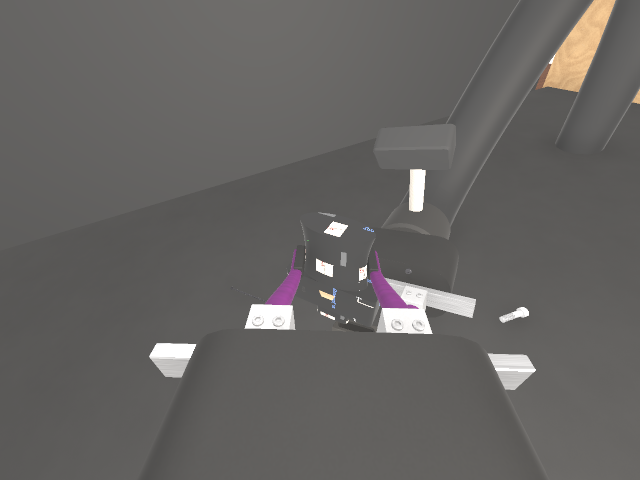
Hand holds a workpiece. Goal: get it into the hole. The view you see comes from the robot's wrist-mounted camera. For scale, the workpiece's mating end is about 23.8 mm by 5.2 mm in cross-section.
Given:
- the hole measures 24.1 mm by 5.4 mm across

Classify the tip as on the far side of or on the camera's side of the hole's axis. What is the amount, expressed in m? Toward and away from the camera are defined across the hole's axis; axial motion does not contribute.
0.0079 m to the far side

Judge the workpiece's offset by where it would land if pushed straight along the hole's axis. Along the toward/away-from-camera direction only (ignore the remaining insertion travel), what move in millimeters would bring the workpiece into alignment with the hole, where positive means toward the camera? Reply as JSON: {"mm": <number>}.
{"mm": 7.9}

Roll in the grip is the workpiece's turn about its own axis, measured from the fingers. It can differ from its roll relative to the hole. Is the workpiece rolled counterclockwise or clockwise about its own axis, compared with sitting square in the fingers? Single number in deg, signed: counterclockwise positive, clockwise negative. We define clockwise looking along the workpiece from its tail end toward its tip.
-25

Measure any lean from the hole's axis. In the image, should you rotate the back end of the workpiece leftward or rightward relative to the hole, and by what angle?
Leftward, 6°

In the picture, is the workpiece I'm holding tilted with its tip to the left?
Yes

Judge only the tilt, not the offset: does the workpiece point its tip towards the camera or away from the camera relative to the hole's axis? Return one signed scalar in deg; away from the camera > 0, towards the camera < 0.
11

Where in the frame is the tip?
(332, 315)

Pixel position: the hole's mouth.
(355, 327)

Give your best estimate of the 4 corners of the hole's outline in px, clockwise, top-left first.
(341, 320), (374, 329), (371, 335), (338, 325)

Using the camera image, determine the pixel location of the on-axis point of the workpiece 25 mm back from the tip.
(333, 292)

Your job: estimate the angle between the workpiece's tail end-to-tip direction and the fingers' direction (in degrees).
90

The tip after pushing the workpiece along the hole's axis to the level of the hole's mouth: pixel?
(333, 320)
